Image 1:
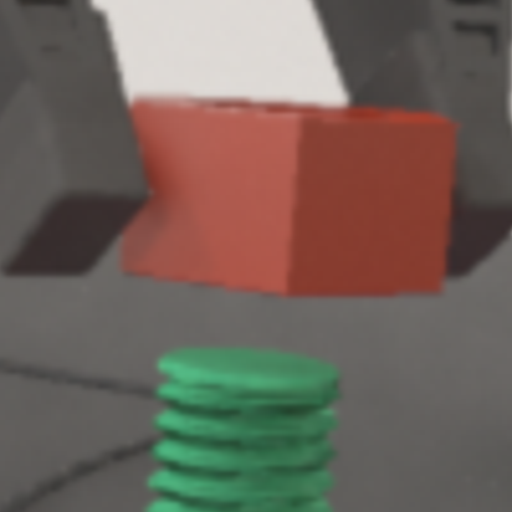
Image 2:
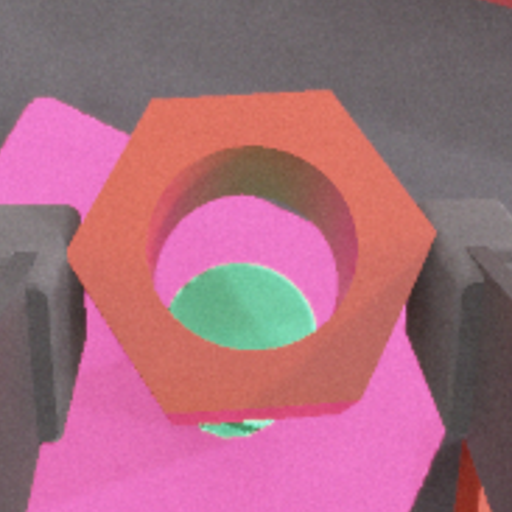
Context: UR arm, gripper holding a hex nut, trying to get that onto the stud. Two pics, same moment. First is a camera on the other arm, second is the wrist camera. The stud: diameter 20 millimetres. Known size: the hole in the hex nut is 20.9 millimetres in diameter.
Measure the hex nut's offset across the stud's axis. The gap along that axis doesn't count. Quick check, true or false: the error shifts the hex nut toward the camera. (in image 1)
True

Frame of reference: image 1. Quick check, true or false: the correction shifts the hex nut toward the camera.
False

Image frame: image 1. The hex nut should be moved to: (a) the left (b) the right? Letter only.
a

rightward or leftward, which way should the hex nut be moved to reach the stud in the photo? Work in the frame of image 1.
leftward
